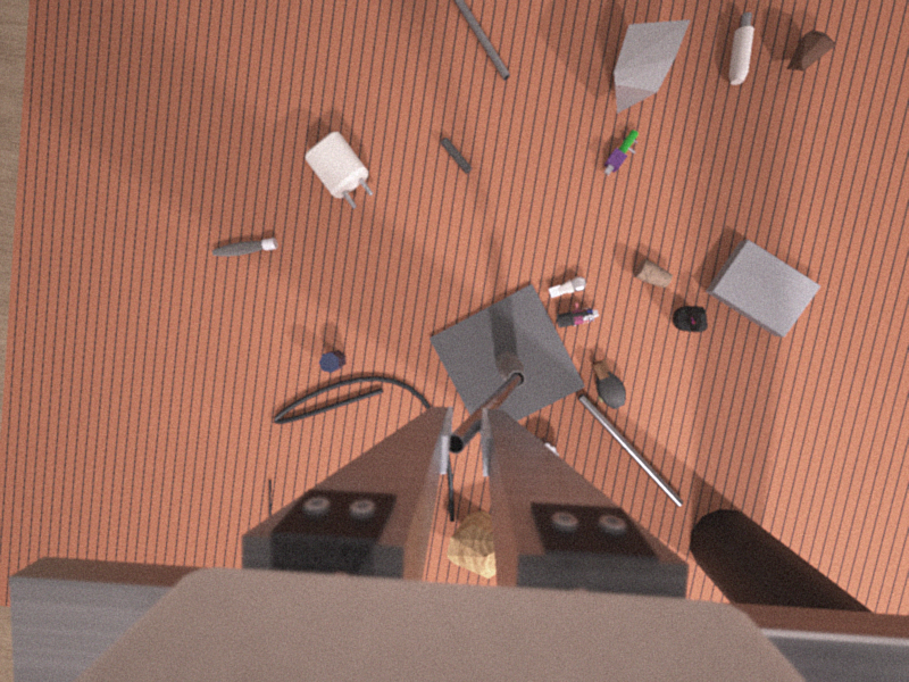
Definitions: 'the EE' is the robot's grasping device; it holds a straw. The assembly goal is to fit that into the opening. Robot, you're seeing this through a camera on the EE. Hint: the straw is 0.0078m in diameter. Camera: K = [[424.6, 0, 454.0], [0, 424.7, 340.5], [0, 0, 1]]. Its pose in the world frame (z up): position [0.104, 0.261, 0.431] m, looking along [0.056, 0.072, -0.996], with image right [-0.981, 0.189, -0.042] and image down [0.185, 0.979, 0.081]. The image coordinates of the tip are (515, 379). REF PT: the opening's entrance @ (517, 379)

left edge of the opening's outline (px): (509, 378)
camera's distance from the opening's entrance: 31.5 cm
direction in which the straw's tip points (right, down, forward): [0.30, -0.09, 0.95]
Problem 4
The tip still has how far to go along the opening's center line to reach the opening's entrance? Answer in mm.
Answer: Can't tell exactly when looking along the axis: probably 6 to 38 mm. A look from the side would settle it.
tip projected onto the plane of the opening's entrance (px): (513, 376)
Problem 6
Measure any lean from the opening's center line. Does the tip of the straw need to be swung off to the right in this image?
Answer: No.
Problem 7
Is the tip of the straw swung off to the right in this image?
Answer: Yes.
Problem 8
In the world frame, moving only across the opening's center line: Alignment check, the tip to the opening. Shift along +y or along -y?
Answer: +y
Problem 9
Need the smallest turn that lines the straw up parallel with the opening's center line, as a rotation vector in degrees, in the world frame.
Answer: [-2, -15, 0]
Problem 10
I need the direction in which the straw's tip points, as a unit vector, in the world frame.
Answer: [-0.26, 0.04, -0.97]
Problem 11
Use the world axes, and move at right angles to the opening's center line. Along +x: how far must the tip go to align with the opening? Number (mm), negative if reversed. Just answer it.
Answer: -2.2
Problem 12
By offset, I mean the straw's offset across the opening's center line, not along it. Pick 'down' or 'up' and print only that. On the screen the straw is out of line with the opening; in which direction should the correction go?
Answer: down
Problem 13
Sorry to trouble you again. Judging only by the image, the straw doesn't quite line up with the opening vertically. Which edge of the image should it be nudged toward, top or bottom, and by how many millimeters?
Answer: Bottom, 2.0 mm
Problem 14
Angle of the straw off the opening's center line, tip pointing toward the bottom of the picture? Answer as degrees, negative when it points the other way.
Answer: -1
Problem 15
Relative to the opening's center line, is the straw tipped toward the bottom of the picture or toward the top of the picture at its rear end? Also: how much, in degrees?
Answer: down, 1°
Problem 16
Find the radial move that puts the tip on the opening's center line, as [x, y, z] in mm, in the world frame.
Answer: [-2.2, 2.5, 0.0]
